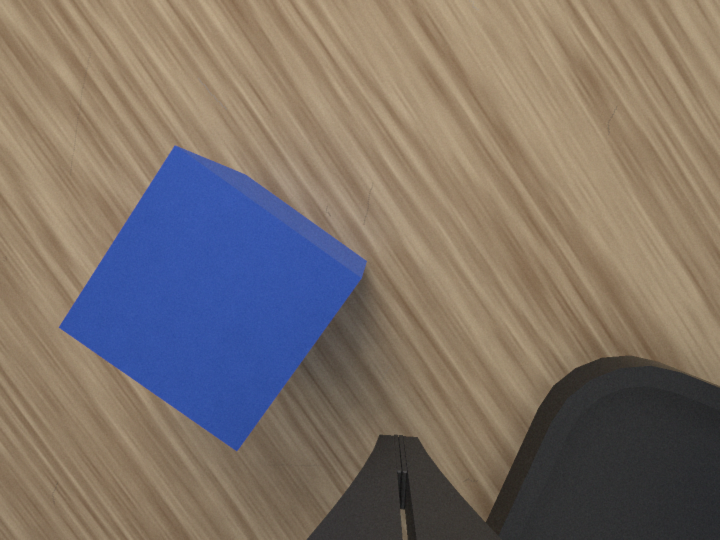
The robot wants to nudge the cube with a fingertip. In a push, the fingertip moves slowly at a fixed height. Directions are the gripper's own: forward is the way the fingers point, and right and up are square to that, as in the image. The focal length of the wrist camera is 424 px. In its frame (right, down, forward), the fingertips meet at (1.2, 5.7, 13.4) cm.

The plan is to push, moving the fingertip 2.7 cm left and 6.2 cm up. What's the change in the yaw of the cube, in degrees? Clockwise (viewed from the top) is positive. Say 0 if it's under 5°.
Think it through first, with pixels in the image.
The push goes from (397, 451) to (319, 251).
In the image, it goes mostly up.
The center of mass is at (242, 288). Projected to the push's height, it's at (256, 281).
The push's line passes right of the center of mass.
Pushing up, right of the center of mass, turns it counterclockwise.
Answer: -33
